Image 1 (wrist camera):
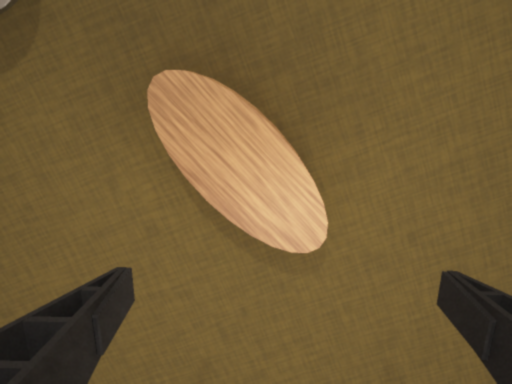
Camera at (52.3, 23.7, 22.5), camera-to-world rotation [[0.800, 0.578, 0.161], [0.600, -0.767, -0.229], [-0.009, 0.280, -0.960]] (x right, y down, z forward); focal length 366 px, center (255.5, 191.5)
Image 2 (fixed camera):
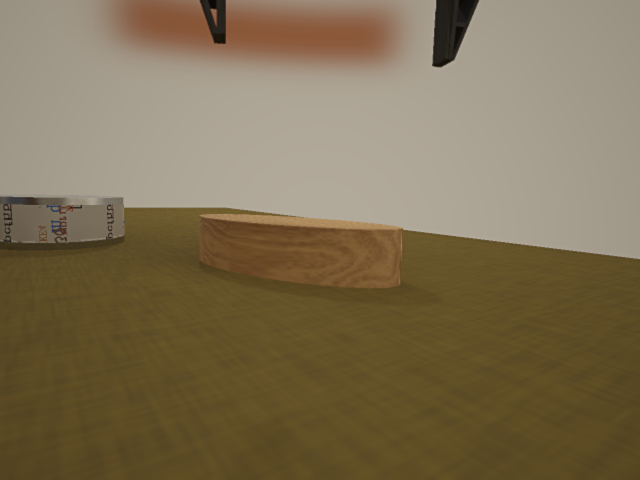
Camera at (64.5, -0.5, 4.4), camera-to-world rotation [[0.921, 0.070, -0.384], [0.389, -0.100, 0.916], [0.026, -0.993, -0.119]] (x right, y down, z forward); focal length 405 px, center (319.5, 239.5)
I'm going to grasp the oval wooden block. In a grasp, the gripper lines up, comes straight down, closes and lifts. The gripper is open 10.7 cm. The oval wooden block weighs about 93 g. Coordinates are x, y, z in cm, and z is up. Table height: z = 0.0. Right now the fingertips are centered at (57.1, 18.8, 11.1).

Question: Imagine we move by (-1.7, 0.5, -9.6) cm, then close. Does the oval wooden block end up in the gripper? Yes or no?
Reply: Yes

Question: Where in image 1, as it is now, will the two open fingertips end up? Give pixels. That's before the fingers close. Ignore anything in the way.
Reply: (166, 177) and (346, 179)

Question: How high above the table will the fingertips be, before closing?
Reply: 1.5 cm

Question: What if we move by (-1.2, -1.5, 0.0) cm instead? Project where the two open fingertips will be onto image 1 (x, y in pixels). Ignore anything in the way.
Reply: (82, 294) and (383, 297)

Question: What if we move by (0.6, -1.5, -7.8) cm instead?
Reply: (174, 237) and (362, 239)
